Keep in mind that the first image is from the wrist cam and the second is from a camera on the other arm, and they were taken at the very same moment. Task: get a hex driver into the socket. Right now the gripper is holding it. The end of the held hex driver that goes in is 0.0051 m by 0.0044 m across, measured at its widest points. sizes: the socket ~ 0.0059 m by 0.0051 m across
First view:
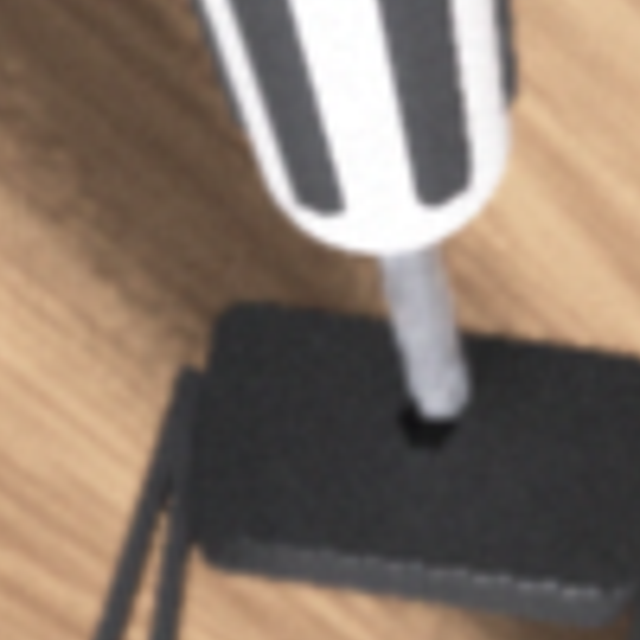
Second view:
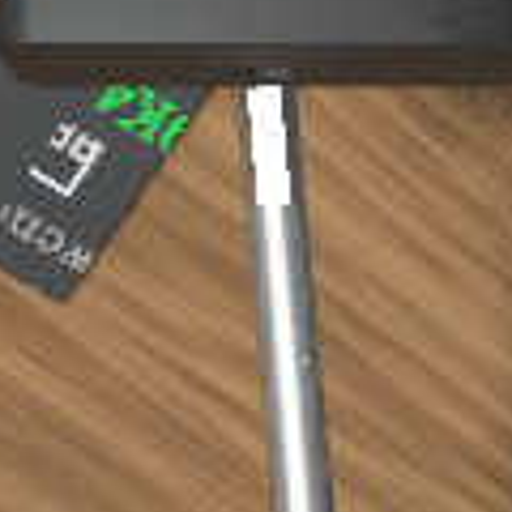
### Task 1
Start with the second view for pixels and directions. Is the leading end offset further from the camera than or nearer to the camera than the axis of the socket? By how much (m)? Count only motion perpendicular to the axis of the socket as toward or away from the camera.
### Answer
0.003 m further
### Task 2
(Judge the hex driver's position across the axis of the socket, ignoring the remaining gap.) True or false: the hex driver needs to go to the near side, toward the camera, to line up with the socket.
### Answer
True
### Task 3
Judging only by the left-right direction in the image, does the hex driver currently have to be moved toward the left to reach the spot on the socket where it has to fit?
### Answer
No
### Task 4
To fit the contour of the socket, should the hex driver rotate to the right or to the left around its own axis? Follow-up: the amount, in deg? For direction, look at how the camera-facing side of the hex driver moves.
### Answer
Unclear from this view: probably between 11.0° left and 18.0° right. A closer look or another angle would help.
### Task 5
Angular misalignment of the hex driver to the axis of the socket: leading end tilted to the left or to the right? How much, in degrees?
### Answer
5.0° left
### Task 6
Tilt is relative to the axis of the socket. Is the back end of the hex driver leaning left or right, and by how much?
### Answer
Right, 5.0°
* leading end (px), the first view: [441, 395]
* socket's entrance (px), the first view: [428, 422]
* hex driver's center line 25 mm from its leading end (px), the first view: [423, 313]
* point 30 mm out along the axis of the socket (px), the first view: [436, 329]
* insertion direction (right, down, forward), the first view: [0.02, 0.32, 0.95]
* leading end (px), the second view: [265, 88]
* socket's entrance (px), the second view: [275, 72]
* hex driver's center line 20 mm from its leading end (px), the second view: [286, 325]
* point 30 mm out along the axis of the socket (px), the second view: [276, 437]
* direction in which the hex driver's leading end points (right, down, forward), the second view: [-0.09, -0.99, 0.09]
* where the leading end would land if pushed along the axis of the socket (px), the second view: [265, 76]
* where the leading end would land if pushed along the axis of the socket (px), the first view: [440, 397]
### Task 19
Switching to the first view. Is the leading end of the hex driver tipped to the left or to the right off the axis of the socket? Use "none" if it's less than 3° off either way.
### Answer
right
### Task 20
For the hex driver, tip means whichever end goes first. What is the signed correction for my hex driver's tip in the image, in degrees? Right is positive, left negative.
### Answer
-5.0°
